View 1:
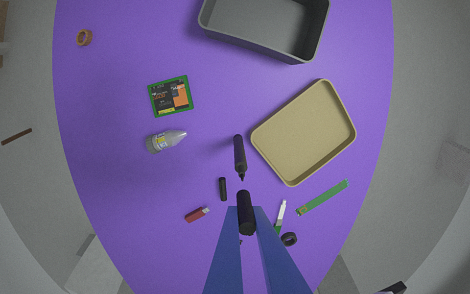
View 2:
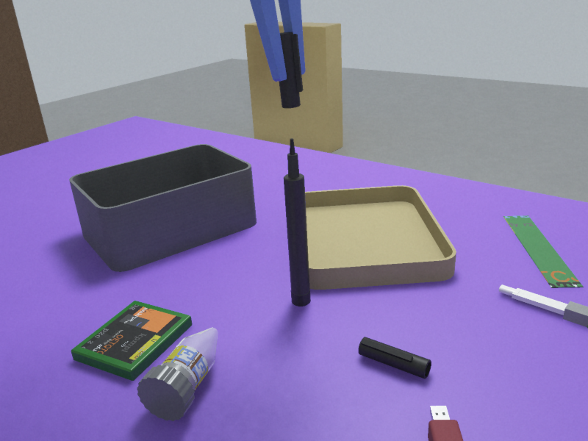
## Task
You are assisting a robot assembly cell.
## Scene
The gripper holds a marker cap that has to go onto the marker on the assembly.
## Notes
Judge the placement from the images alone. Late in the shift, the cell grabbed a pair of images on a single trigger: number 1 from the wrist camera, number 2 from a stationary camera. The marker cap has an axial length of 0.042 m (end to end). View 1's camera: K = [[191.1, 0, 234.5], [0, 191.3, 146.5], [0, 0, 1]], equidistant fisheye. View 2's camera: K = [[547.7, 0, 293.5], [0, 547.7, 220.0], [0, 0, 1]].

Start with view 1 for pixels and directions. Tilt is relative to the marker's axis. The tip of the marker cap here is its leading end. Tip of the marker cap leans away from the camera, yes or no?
Yes
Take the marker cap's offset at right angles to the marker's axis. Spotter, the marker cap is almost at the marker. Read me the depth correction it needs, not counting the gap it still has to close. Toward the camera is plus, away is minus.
+1 mm
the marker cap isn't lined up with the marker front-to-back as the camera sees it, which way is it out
back, away from the camera
